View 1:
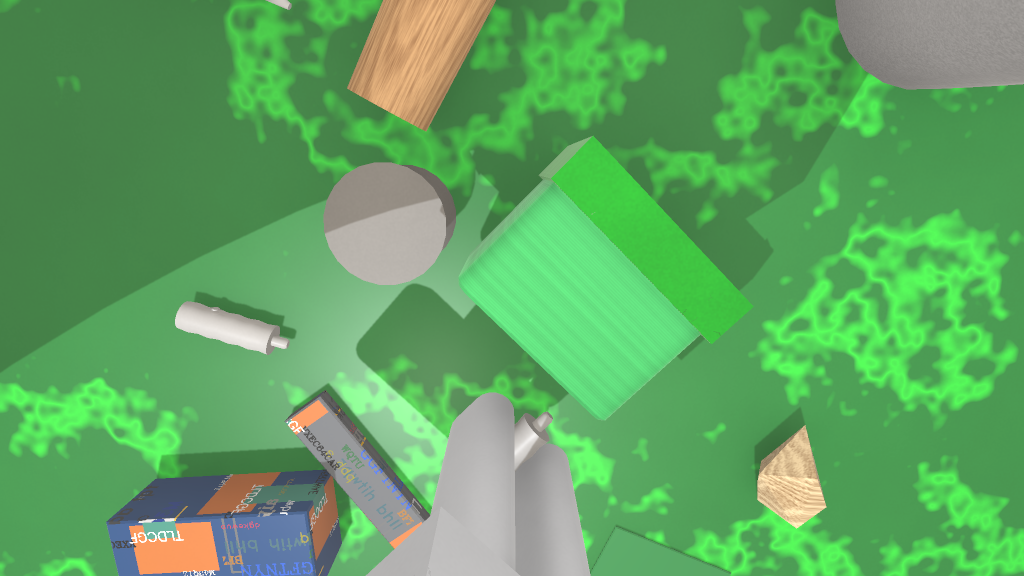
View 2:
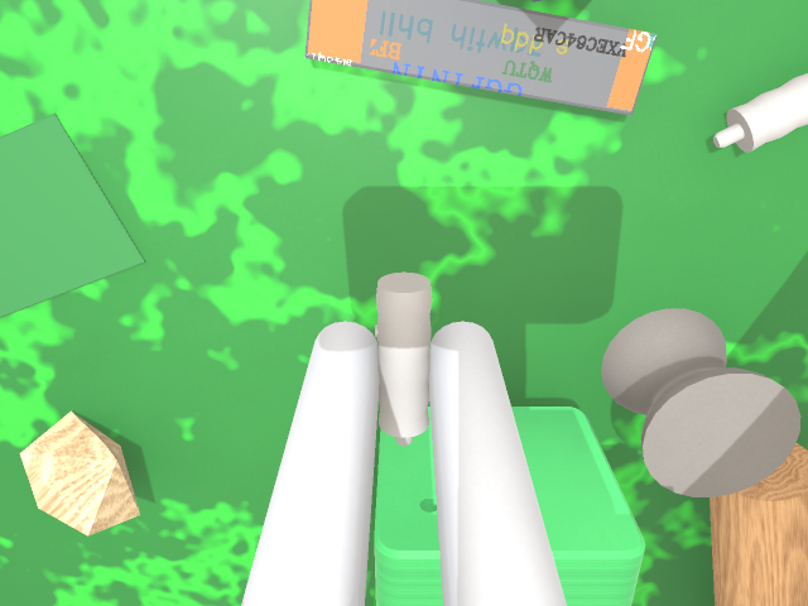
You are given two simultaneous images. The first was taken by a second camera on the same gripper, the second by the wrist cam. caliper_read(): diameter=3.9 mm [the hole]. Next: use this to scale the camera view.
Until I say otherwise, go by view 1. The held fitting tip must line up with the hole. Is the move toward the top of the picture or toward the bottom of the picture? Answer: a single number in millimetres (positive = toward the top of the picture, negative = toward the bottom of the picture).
3.2

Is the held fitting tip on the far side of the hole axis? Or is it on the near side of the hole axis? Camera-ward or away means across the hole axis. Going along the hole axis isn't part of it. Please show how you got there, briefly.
View 1: tip at [549, 415], hole at [569, 380]
View 2: tip at [404, 442], hole at [429, 504]
Let g be the gap along the axis, d the offset away from view 1's camera, and s the offset downward in view 1
s ≈ 3.2 mm
In view 1 it looks 10.4 mm out along the axis: 0.98 g - 0.19 d = 10.4
In view 2 it looks 11.7 mm out along the axis: 0.72 g + 0.64 d - 0.28 s = 11.7
Solving: g = 11.8 mm, d = 6.4 mm
Answer: Far side
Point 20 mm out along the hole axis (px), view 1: [515, 430]
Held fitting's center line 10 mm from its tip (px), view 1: [524, 438]
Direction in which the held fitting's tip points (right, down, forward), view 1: [0.71, -0.69, -0.15]
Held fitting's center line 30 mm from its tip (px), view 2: [404, 307]
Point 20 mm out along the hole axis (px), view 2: [431, 423]
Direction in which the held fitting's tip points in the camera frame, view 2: [0.00, 0.90, 0.43]
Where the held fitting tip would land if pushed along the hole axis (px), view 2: [404, 487]
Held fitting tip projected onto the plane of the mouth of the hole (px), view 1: [580, 386]
